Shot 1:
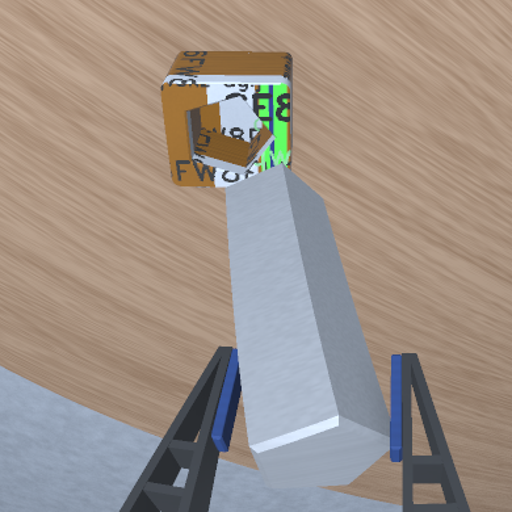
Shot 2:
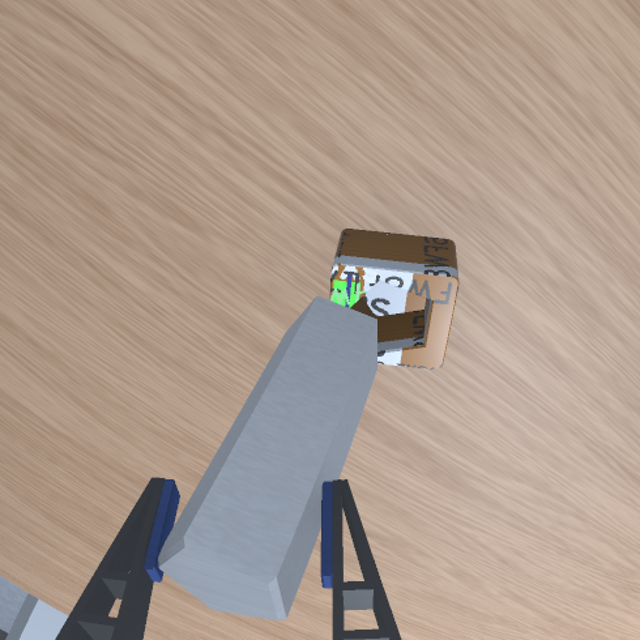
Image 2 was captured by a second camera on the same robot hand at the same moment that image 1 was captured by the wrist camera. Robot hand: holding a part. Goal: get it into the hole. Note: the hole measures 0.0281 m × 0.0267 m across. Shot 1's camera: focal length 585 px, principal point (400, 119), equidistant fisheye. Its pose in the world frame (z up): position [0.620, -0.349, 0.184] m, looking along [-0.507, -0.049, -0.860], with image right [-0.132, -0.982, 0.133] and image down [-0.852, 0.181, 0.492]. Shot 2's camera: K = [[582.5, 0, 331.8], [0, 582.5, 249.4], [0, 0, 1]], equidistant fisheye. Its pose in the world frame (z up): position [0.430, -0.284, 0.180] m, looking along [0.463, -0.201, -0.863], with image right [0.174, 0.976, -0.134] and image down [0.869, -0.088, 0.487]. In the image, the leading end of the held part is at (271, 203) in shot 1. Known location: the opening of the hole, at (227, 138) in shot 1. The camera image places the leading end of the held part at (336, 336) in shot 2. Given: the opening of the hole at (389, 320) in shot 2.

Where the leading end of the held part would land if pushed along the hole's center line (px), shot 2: (345, 294)
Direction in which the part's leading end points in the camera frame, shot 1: [-0.27, -0.48, 0.83]
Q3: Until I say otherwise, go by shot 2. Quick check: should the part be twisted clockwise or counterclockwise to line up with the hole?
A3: clockwise
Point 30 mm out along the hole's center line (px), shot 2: (383, 385)
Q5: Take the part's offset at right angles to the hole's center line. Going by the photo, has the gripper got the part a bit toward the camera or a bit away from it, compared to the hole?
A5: A bit toward the camera, 7.6 mm.
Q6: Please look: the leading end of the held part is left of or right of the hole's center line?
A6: Left
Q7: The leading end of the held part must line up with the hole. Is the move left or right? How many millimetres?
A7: Right, 14.7 mm
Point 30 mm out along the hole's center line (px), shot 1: (213, 198)
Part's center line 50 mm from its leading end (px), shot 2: (273, 473)
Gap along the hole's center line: 21.4 mm
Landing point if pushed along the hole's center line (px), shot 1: (274, 161)
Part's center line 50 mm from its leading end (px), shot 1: (296, 342)
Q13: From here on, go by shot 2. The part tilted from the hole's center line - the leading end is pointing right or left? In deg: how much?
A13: Right, 8°
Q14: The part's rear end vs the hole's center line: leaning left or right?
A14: Left
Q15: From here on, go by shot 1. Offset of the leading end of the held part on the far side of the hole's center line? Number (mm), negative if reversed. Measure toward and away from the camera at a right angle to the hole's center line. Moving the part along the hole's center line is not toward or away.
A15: 5.5
